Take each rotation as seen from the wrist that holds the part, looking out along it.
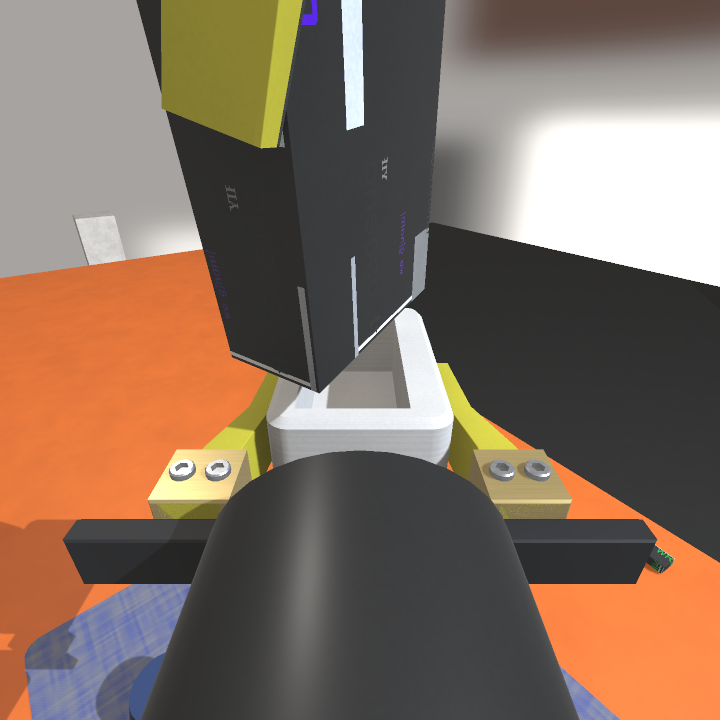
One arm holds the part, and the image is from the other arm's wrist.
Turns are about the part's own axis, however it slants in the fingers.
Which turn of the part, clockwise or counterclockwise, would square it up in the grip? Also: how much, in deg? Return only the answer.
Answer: Counterclockwise, 14°
